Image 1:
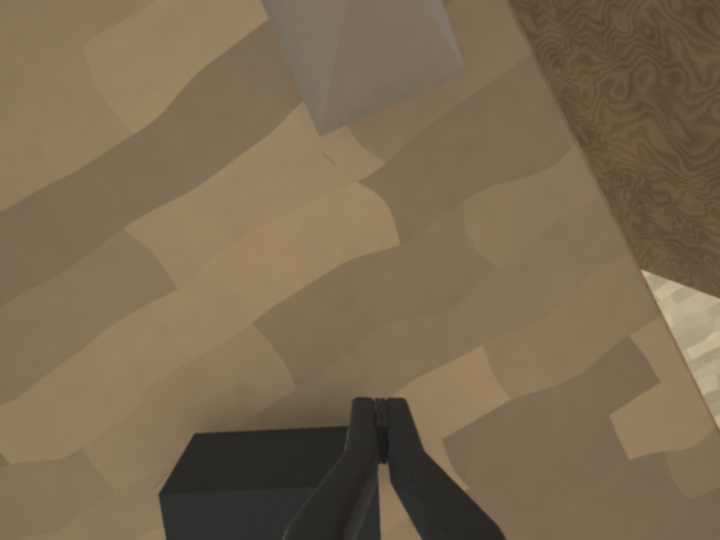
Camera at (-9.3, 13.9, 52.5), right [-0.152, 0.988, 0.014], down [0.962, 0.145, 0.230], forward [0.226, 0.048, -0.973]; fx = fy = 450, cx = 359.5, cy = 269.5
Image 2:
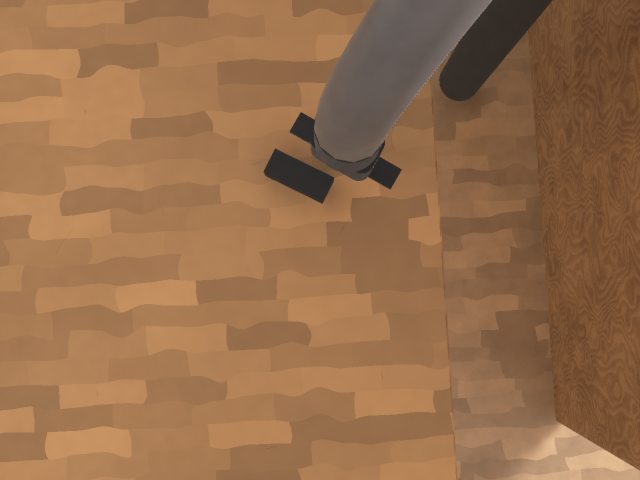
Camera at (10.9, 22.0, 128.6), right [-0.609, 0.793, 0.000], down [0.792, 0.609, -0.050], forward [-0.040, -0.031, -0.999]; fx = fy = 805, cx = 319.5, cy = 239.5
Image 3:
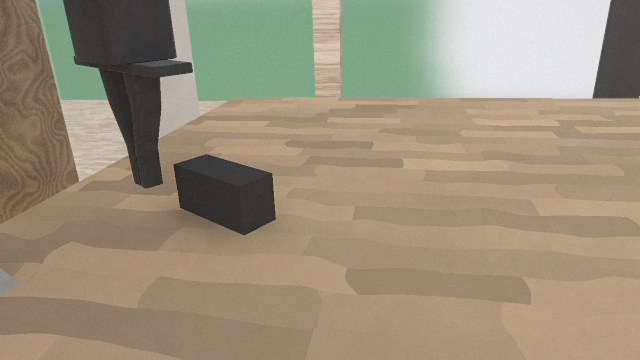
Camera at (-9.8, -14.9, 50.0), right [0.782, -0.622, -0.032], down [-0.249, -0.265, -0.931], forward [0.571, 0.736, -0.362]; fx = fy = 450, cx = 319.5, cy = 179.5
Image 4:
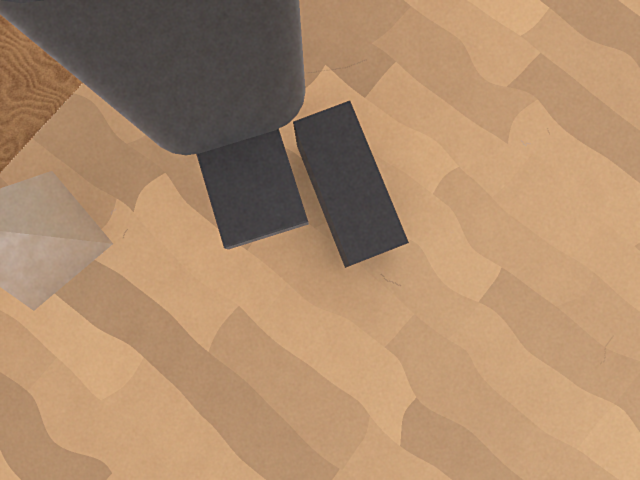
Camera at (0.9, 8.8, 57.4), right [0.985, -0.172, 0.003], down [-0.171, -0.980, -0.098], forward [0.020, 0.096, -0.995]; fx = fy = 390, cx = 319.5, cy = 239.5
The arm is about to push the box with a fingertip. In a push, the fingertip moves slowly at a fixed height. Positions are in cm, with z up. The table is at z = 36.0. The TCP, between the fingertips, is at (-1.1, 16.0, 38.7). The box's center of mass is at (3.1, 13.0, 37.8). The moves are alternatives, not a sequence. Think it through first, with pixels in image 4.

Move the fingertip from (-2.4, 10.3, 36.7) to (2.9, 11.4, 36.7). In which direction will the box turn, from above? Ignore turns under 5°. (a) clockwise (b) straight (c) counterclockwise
Center of mass: (347, 189)
Path: (253, 259) to (347, 222)
Looking along the push, its line passes 1.5 cm right of the center of mass.
Pushing on the right turns it counterclockwise.
Answer: c

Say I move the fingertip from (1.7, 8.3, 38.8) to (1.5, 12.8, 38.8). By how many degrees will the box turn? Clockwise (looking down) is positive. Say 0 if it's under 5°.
Center of mass: (347, 189)
Path: (337, 285) to (318, 194)
Looking along the push, its line passes 1.5 cm left of the center of mass.
The fingertip meets that side 80° from head-on, so it slides along it, and the force ends up near the center of mass.
Answer: 0

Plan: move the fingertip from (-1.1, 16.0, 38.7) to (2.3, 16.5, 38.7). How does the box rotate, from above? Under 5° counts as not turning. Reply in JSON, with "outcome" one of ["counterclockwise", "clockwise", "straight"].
Center of mass: (347, 189)
Path: (254, 140) to (321, 119)
Looking along the push, its line passes 3.6 cm left of the center of mass.
Pushing on the left turns it clockwise.
Answer: {"outcome": "clockwise"}

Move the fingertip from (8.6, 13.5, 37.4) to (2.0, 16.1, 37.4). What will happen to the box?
Center of mass: (347, 189)
Path: (447, 164) to (316, 136)
Looking along the push, its line passes 2.5 cm right of the center of mass.
Pushing on the right turns it counterclockwise.
Answer: It slides, and turns counterclockwise by about 30° (seen from above).
